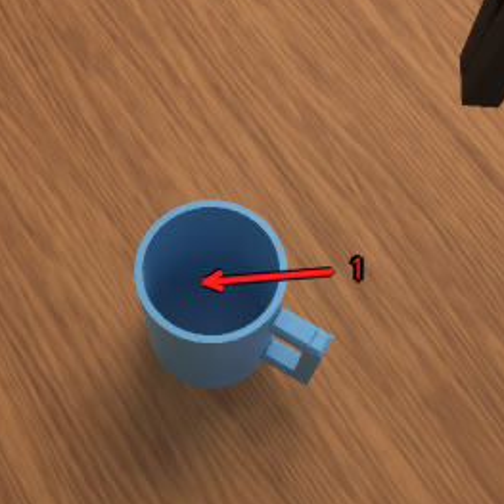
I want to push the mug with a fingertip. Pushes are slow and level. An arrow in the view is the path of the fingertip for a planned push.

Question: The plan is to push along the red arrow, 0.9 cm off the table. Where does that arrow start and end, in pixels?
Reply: From [330, 271] to [205, 282]

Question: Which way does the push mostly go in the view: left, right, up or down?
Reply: left

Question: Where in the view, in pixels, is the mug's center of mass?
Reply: [221, 311]

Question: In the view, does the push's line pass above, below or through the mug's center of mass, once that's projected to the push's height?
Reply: Above it

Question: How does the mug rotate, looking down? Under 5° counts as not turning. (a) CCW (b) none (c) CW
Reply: a
